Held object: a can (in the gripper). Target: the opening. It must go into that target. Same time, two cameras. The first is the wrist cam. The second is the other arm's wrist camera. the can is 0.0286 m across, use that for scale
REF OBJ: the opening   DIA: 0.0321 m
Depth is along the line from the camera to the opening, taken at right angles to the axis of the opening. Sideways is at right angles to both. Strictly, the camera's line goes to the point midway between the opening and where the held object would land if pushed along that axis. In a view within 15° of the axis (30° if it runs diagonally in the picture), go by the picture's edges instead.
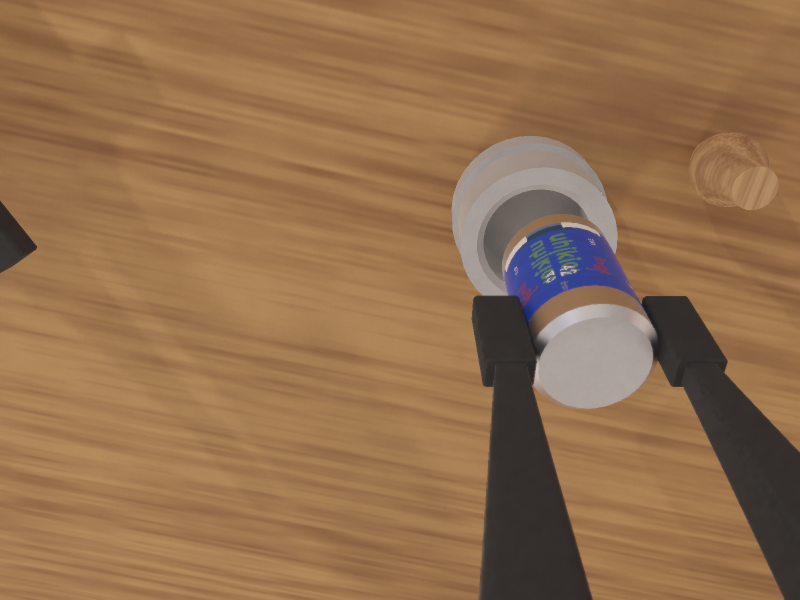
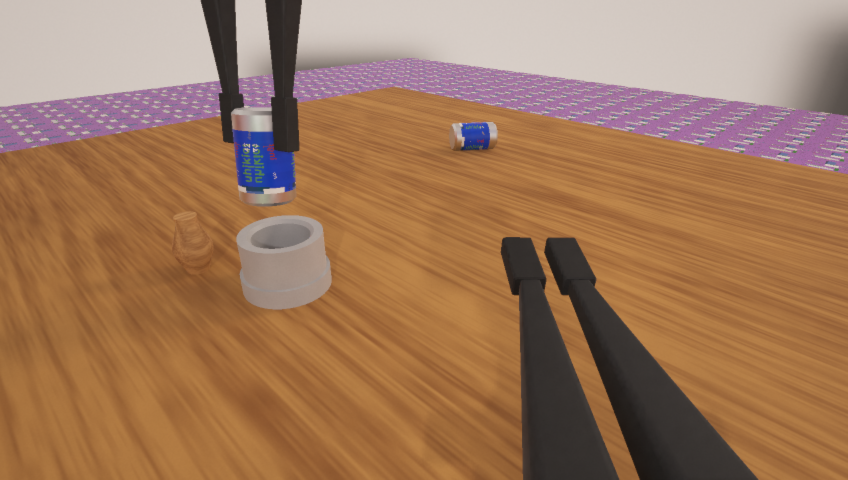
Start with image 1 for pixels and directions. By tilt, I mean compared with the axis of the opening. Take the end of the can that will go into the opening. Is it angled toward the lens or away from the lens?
Toward the lens
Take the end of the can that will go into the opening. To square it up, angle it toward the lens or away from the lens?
Away from the lens
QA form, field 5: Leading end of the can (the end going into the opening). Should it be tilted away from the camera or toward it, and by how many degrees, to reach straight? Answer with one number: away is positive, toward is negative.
9°
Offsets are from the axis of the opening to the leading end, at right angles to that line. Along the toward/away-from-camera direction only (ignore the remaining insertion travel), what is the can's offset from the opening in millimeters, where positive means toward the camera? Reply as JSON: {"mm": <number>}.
{"mm": 2}
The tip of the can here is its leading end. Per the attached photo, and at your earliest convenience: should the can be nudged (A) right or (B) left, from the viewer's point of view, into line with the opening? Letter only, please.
B
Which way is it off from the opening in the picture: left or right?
Right
